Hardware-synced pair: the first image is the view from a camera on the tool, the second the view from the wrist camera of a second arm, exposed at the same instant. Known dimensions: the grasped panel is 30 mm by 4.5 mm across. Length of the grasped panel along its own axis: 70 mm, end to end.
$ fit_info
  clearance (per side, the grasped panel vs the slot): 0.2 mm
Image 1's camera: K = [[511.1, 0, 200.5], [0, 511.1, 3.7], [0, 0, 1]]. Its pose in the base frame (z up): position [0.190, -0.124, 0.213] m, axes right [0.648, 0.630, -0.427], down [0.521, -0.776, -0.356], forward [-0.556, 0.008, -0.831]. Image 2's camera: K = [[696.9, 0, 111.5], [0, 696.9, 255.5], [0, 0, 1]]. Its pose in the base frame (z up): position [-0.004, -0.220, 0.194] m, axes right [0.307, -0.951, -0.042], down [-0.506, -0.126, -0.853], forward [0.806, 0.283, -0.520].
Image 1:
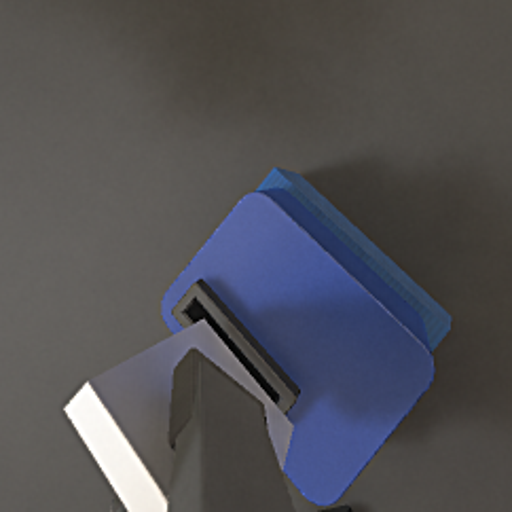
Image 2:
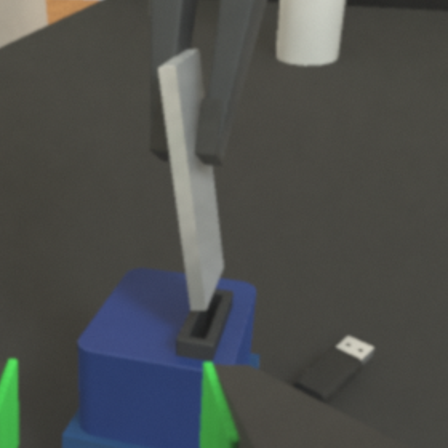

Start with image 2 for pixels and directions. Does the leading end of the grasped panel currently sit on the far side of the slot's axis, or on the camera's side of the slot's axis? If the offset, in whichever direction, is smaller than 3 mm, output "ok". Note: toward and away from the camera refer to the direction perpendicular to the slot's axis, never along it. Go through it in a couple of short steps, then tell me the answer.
Image 2: tip at (208, 288), slot at (206, 313)
Image 1: tip at (240, 377), slot at (229, 353)
Let g be the gap along the axis, d the offset away from image 2's camera, and s the offset to the right in image 2
s ≈ -0.1 mm
In image 2 it looks 7.8 mm out along the axis: 0.88 g + 0.47 d = 7.8
In image 1 it looks 5.1 mm across the axis (right is positive): 0.98 d + 0.17 s = 5.1
Solving: g = 6.1 mm, d = 5.2 mm
Answer: Far side

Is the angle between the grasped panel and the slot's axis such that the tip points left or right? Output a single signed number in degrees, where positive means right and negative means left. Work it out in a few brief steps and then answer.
Tip at (208, 288)
50 mm back along its center line: (188, 129)
If it were straight, that would be at (218, 128)
The difference has a component of 29.5 px left
At about 3.56 px/mm, that's 29.5 / 3.56 = 8.3 mm
Its tail end leans asin(8.3 / 50) = 10° that way, so its tip points right
Answer: 10
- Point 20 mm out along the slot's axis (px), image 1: (205, 383)
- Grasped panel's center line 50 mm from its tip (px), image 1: (187, 447)
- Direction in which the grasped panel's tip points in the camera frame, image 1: [0.24, 0.41, 0.88]
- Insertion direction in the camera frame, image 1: [0.33, 0.28, 0.90]
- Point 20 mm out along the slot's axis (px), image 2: (210, 253)
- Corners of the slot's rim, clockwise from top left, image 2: (208, 291), (223, 293), (205, 338), (188, 335)
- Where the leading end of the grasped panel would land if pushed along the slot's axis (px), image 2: (207, 305)
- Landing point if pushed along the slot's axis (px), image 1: (246, 368)

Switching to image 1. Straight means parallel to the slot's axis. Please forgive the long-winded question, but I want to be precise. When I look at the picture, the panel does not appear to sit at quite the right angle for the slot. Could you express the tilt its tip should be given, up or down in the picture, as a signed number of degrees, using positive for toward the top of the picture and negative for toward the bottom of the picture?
+8°

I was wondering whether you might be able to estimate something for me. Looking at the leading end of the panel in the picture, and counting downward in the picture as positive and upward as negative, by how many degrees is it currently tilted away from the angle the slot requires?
+8°

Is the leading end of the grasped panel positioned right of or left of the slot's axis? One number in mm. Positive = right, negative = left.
4.4
